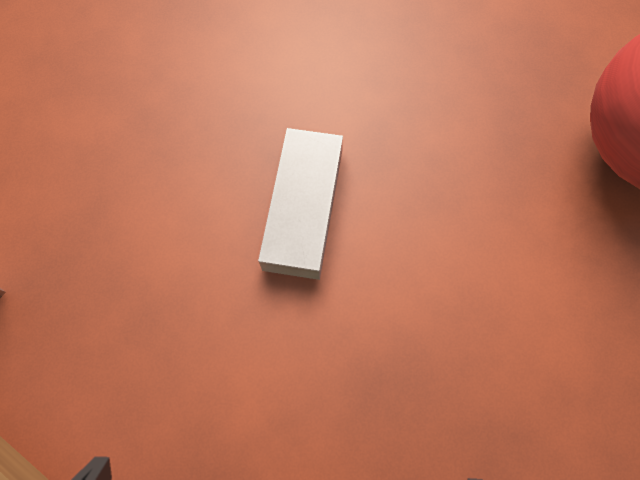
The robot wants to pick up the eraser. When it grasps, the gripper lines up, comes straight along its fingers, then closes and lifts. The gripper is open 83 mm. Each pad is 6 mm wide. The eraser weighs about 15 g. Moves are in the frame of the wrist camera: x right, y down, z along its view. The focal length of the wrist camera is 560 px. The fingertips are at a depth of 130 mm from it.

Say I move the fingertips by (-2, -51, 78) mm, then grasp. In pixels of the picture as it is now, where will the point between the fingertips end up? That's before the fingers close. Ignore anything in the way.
(293, 251)

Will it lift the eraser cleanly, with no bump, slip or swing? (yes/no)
no
